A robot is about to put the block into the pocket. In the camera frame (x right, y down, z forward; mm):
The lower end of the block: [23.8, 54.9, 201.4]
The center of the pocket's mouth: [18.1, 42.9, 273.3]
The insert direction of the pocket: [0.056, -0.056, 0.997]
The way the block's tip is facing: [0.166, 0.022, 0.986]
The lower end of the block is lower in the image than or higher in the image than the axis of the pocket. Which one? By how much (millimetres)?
lower, 7.9 mm
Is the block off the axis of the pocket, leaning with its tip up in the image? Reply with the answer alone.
no
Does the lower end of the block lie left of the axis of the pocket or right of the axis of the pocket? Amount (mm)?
right, 9.8 mm
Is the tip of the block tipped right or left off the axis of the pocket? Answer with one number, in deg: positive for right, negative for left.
6
